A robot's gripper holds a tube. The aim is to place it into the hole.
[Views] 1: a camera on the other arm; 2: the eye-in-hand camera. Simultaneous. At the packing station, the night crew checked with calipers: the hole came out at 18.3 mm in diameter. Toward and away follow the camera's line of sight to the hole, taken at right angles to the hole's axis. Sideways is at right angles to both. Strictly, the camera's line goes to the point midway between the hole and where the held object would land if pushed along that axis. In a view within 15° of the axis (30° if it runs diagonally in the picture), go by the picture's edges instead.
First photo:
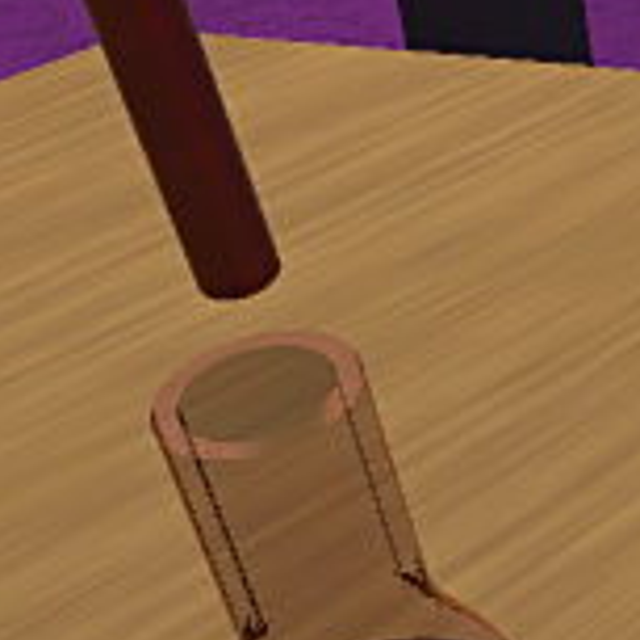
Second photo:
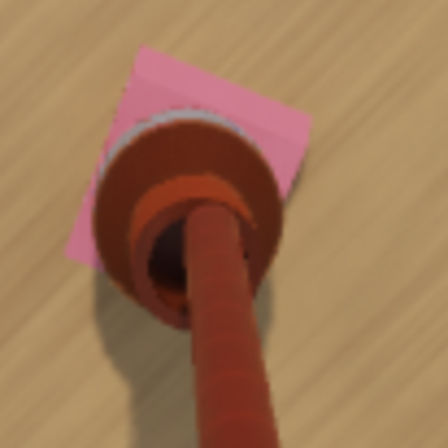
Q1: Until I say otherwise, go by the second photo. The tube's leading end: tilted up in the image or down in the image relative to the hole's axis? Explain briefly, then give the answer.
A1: Leading end at (211, 231)
50 mm back along its center line: (221, 315)
If it were straight, that would be at (228, 287)
The difference has a component of 28.3 px down in the image
At about 6.89 px/mm, that's 28.3 / 6.89 = 4.1 mm
Its back end leans asin(4.1 / 50) = 5° that way, so its leading end points up in the image
So: up
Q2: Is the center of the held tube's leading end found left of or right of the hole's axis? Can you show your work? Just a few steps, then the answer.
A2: Leading end at (211, 231), hole at (197, 266)
Gap along the axis ≈ 10.1 mm
Pushed straight in, it lands at (208, 222)
Its miss has a component of 9.4 px right
Scale that way ≈ 5.47 px/mm
Offset = 9.4 / 5.47 = 1.7 mm
So: right
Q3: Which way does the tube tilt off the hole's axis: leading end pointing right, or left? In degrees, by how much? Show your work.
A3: Leading end at (211, 231)
50 mm back along its center line: (221, 315)
If it were straight, that would be at (228, 287)
The difference has a component of 5.0 px left
At about 6.82 px/mm, that's 5.0 / 6.82 = 0.7 mm
Its back end leans asin(0.7 / 50) = 1° that way, so its leading end points right
So: 1° right
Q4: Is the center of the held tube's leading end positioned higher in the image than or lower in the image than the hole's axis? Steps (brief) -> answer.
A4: Leading end at (211, 231), hole at (197, 266)
Gap along the axis ≈ 10.1 mm
Pushed straight in, it lands at (208, 222)
Its miss has a component of 44.0 px up in the image
Scale that way ≈ 5.61 px/mm
Offset = 44.0 / 5.61 = 7.8 mm
So: higher
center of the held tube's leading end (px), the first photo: (239, 273)
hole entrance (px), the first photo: (256, 392)
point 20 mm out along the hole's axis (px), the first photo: (199, 233)
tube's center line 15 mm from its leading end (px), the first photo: (194, 155)
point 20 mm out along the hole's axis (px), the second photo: (202, 287)
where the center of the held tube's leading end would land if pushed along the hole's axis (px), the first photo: (266, 351)
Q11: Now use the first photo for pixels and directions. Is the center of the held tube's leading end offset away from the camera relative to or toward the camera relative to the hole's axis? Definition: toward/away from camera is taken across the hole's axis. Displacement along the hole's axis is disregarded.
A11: away
